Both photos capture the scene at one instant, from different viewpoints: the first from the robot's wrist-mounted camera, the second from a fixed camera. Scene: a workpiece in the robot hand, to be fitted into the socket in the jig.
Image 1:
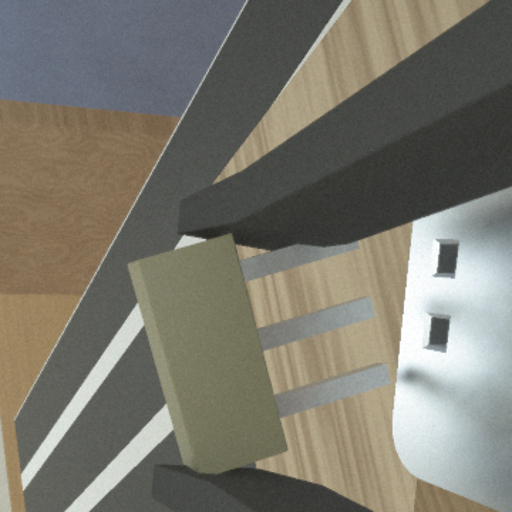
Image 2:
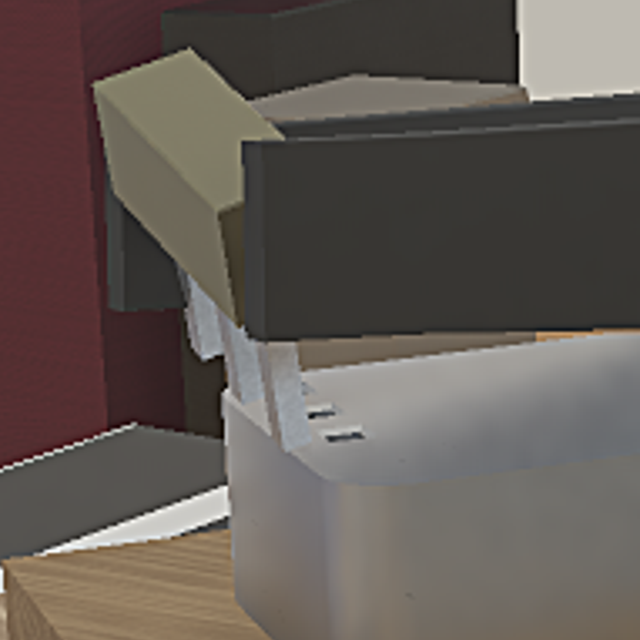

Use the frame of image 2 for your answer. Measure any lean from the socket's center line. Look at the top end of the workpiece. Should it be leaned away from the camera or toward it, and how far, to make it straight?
Away from the camera, 20 degrees
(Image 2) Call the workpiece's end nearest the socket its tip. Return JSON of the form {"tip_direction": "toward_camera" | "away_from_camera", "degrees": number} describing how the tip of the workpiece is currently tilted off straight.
{"tip_direction": "away_from_camera", "degrees": 20}
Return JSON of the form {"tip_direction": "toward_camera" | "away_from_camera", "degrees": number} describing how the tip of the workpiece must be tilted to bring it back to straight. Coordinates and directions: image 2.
{"tip_direction": "toward_camera", "degrees": 20}
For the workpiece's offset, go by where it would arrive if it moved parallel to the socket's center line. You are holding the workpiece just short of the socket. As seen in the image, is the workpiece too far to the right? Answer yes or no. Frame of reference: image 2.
No
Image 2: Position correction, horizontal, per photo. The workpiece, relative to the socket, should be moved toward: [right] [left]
Right
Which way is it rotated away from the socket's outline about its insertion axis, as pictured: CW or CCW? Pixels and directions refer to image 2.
CCW
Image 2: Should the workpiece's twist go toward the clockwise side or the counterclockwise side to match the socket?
clockwise
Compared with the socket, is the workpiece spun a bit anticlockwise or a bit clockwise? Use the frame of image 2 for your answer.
anticlockwise
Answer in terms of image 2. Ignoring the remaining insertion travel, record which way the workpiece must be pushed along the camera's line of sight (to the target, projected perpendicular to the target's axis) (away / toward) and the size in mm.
Away, 11.5 mm
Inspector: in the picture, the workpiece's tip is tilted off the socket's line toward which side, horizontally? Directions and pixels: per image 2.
Right
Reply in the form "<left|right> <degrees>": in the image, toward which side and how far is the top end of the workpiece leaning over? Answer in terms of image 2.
left 5
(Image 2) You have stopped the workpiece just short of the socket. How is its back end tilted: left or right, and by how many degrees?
Left, 5°
